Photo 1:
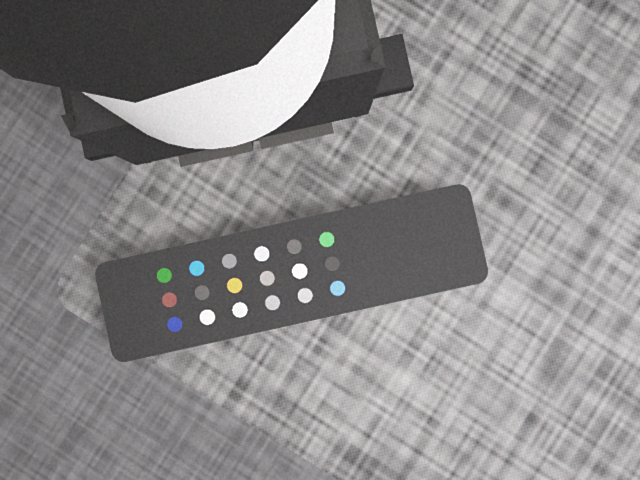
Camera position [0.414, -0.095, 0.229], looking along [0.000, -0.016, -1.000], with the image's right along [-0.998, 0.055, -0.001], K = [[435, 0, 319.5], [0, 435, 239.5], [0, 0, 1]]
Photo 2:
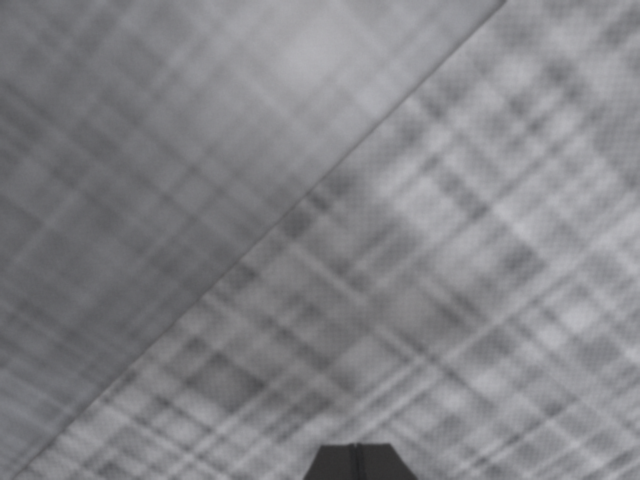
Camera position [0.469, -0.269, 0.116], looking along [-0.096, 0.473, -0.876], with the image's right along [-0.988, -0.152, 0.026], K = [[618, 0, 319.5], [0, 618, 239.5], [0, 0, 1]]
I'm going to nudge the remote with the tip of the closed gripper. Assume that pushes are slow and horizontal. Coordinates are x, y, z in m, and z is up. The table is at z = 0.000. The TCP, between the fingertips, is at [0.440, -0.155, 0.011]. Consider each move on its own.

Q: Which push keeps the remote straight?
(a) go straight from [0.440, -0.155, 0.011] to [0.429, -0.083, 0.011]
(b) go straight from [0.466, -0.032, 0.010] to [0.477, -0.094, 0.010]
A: (a)

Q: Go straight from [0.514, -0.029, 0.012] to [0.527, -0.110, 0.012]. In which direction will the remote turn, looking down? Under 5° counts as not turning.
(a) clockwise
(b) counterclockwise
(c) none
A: a

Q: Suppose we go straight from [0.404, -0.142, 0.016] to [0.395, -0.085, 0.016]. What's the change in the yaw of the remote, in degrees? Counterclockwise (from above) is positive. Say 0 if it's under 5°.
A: -18

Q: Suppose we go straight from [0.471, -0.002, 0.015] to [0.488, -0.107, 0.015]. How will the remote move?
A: It slides, and turns clockwise by about 35° (seen from above).
